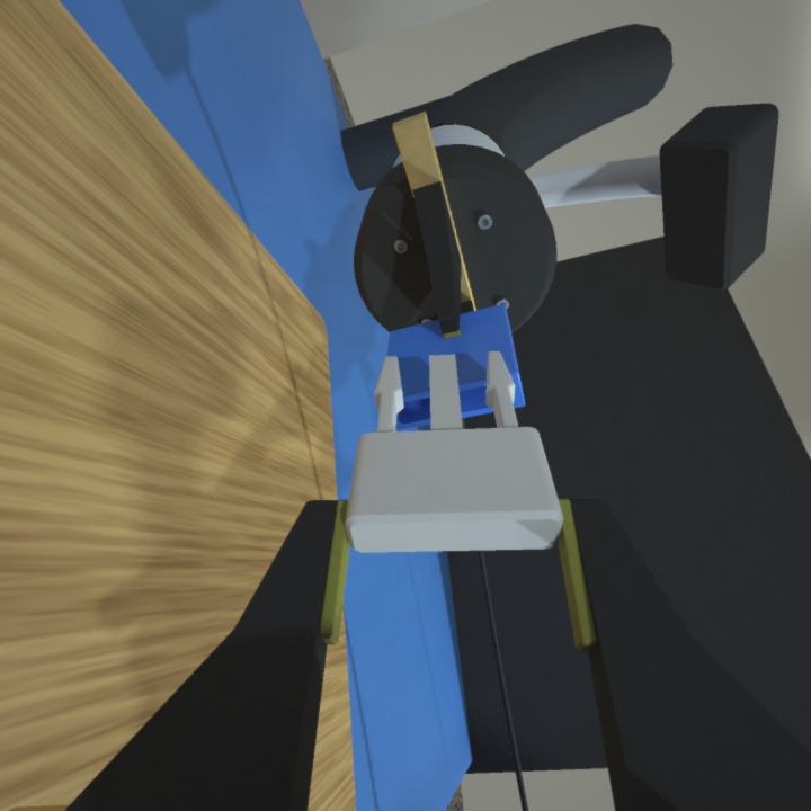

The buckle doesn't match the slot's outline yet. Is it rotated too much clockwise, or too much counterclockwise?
It's rotated too much clockwise.
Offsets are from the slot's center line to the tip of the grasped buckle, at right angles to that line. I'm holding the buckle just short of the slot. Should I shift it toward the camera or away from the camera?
I should shift it away from the camera.
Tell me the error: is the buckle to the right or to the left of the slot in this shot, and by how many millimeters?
To the left, 2.4 millimeters
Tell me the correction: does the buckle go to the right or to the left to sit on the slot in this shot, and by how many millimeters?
To the right, 2.4 millimeters
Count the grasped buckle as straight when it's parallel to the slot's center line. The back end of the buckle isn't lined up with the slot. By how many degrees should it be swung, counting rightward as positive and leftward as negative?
-2°
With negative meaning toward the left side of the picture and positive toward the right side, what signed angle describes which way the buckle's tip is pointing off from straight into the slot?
-2°
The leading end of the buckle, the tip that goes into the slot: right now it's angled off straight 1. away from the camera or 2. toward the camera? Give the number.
1
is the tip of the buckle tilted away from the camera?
yes
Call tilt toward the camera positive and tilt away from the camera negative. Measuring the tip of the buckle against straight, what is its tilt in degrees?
-5°
